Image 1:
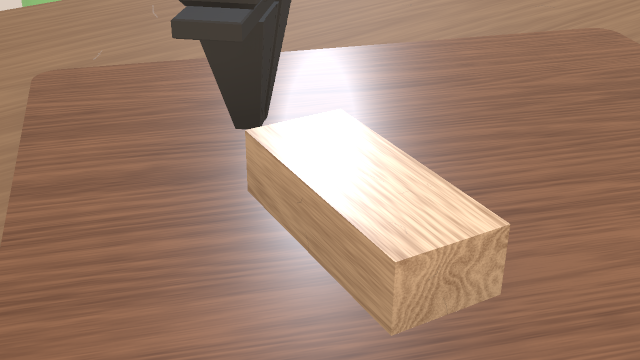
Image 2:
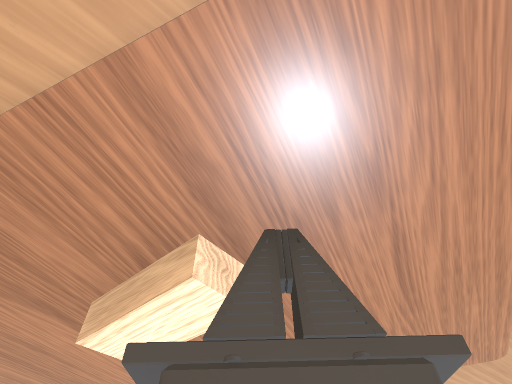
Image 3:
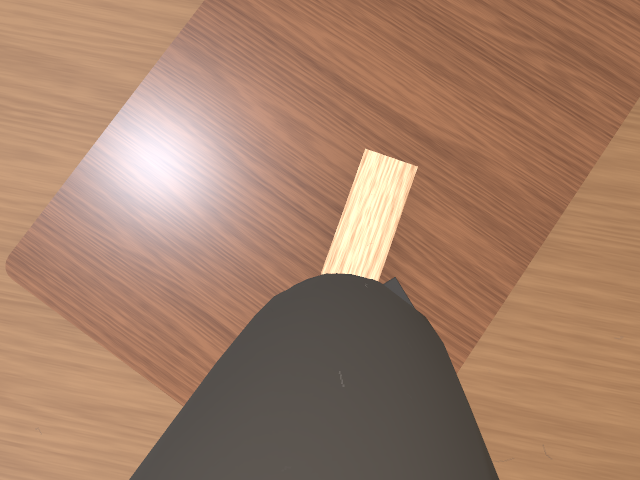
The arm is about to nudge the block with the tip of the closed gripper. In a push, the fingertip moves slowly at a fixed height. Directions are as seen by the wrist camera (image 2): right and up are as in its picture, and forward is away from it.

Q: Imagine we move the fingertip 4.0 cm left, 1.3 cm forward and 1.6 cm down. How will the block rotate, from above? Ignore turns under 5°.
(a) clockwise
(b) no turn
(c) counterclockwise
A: c
